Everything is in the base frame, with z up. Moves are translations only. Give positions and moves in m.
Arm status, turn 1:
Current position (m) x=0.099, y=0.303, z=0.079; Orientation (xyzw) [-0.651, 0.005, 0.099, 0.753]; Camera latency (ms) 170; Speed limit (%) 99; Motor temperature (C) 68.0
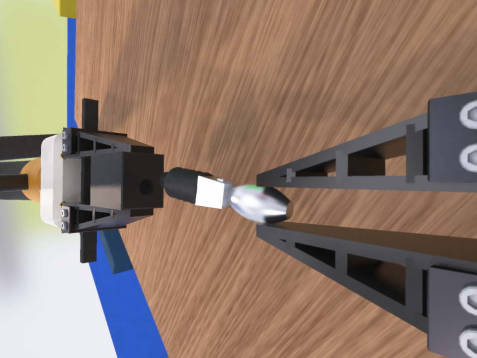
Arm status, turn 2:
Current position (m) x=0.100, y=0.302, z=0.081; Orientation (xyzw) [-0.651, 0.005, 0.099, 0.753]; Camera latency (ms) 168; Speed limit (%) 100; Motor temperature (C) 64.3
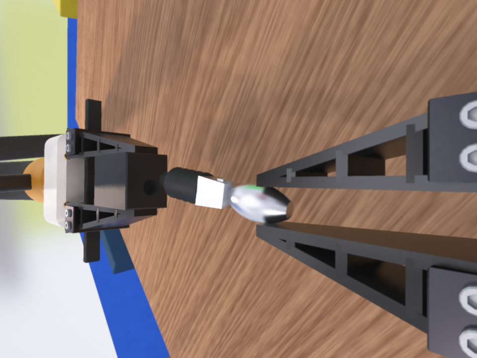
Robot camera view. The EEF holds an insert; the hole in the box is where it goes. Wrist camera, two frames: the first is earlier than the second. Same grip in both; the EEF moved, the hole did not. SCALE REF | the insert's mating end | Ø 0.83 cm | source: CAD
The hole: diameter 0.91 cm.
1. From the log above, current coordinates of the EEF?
x=0.100, y=0.302, z=0.081
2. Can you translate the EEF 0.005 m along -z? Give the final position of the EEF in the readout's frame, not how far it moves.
x=0.100, y=0.302, z=0.076
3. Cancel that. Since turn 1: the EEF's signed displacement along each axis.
x=0.001, y=-0.001, z=0.002
